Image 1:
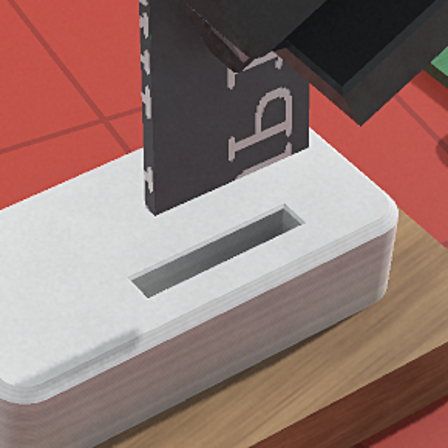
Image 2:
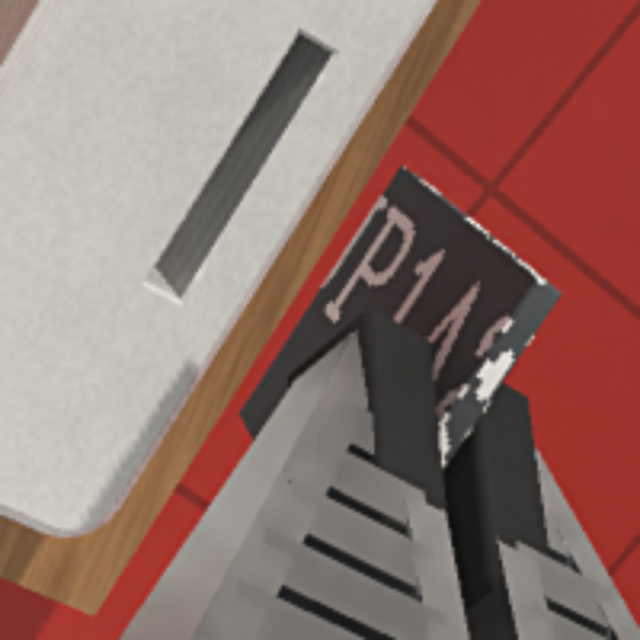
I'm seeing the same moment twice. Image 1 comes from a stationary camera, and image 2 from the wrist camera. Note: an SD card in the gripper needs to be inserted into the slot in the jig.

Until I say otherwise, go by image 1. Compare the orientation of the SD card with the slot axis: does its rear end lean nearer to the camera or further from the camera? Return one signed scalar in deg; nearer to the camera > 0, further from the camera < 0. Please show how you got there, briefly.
If it were straight, the SD card would be seen about 48° from end-on
It's seen about 53° from end-on
Its rear end leans 53 - 48 = 5° further from the camera, so its leading end points nearer to the camera
So: -5
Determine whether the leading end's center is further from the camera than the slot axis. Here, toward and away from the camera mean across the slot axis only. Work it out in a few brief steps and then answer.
Image 1: leading end at (228, 178), slot at (217, 250)
Image 2: leading end at (328, 296), slot at (240, 169)
Let g be the gap along the axis, d the offset away from image 1's camera, and s the offset to the right in image 1
s ≈ 0.4 mm
In image 1 it looks 9.0 mm out along the axis: 0.72 g + 0.69 d = 9.0
In image 2 it looks 12.2 mm out along the axis: 0.41 g - 0.8 d + 0.44 s = 12.2
Solving: g = 18.0 mm, d = -5.8 mm
So: No
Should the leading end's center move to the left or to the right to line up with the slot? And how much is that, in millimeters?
0.4 mm left
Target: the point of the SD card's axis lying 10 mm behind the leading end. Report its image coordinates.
(227, 112)
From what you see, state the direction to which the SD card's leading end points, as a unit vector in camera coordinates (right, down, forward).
[0.07, 0.87, 0.48]
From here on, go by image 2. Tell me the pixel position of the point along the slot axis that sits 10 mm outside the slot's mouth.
(276, 203)
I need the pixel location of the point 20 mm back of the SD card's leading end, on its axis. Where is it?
(396, 379)
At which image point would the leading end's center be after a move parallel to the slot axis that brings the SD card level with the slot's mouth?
(260, 226)
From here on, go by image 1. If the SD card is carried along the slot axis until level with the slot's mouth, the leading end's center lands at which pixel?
(217, 281)
